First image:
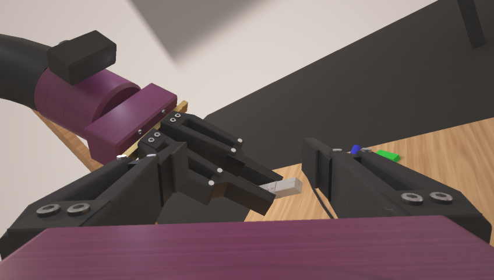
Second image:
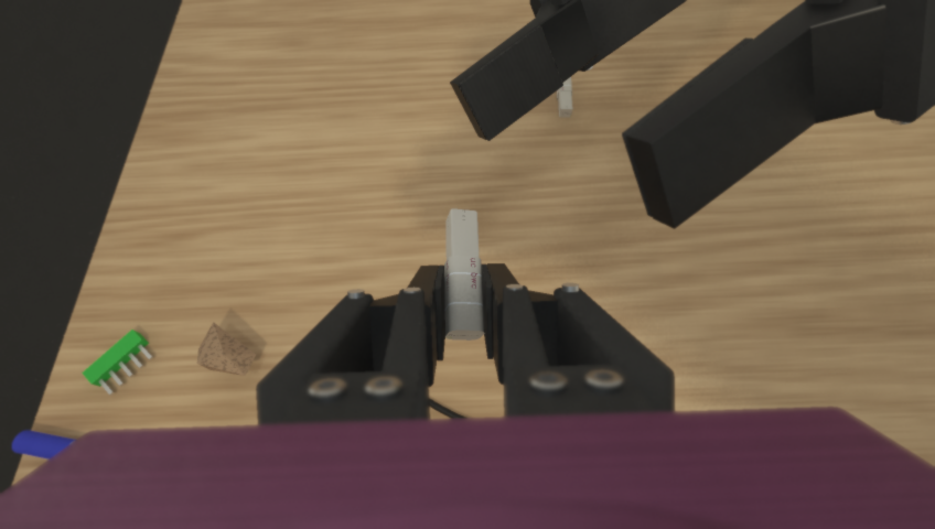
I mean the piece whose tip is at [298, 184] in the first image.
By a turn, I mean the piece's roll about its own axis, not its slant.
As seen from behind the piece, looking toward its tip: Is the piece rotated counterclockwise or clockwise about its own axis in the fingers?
clockwise
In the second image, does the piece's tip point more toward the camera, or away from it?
away
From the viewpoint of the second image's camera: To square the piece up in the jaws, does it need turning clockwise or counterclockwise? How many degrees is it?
13.9 degrees counterclockwise
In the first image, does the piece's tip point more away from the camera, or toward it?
toward
